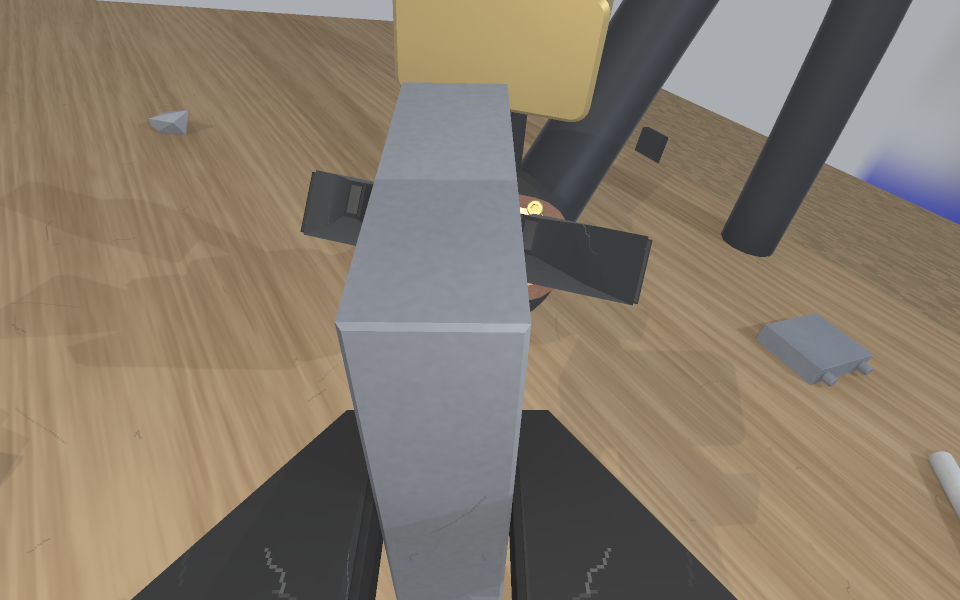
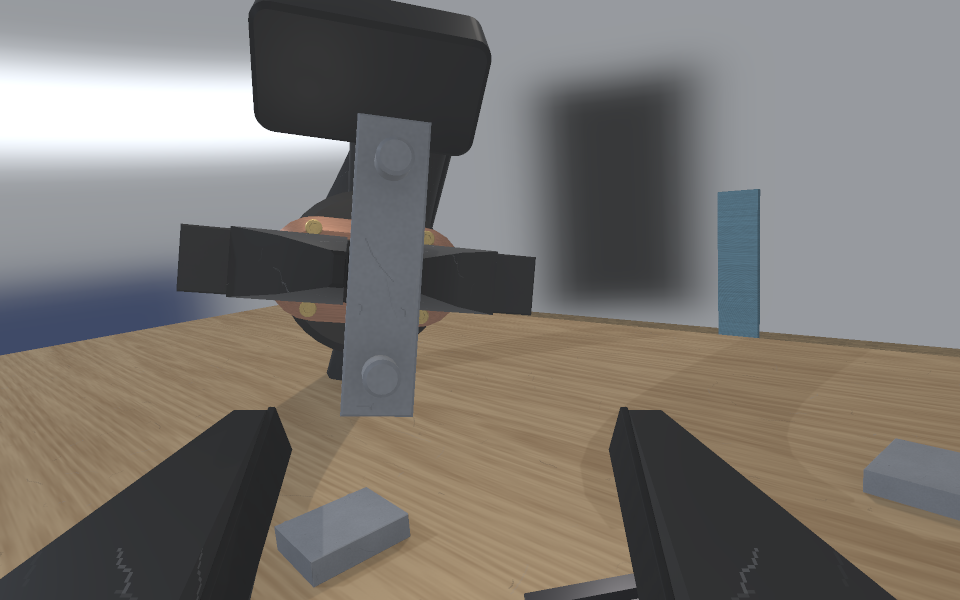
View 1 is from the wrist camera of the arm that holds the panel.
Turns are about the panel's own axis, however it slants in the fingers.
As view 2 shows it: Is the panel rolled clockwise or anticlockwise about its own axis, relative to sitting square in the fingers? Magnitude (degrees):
Anticlockwise, 1°

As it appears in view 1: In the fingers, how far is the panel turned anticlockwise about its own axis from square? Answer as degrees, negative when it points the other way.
-1

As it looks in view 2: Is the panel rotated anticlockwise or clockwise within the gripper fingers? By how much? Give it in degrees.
Anticlockwise, 1°
